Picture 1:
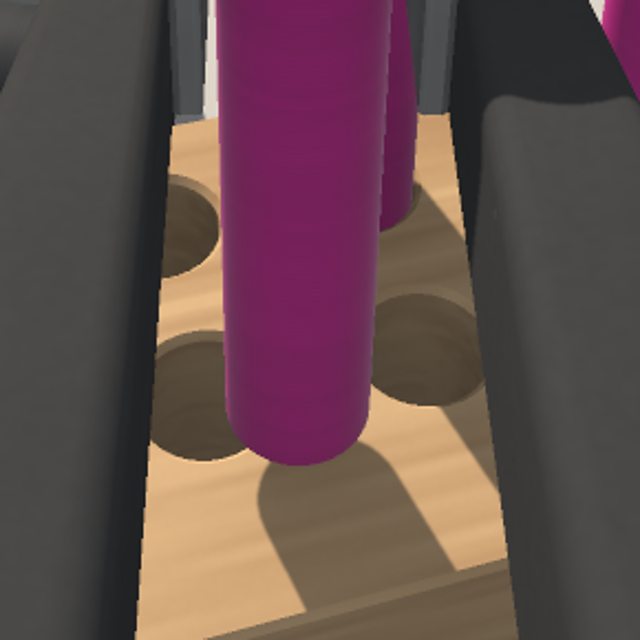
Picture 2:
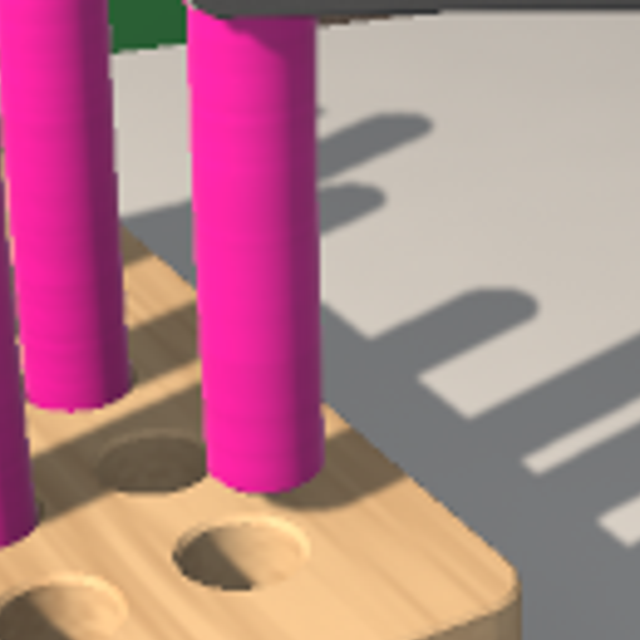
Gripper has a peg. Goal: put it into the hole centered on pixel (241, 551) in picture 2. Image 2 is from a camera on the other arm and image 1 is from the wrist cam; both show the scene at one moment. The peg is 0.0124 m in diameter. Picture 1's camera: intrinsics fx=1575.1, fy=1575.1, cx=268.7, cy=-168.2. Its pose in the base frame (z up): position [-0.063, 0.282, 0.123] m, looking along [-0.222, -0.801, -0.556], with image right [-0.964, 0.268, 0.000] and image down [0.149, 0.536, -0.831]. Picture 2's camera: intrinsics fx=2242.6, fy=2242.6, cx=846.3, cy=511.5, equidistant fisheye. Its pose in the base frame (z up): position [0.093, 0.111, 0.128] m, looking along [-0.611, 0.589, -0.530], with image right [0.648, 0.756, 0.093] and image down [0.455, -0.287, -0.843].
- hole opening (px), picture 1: x=205, y=393
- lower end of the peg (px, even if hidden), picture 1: x=297, y=408
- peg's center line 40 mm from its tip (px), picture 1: x=302, y=62
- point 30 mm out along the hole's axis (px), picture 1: x=197, y=156
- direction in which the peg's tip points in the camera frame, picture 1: [0.00, 0.83, 0.56]
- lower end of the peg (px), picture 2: x=266, y=467
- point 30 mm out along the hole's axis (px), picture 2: x=227, y=286
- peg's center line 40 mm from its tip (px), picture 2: x=253, y=111
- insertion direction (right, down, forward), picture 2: [-0.09, 0.84, 0.53]
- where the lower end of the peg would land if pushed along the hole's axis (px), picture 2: x=268, y=502
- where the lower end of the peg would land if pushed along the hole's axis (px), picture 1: x=297, y=438
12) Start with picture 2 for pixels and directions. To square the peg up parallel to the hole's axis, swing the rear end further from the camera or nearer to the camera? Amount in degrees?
0 degrees
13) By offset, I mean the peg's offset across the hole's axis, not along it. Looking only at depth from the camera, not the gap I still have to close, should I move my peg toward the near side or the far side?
Toward the near side.
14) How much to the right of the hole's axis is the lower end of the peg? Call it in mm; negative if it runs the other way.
3
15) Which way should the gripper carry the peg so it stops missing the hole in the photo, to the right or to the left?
It should carry it to the left.
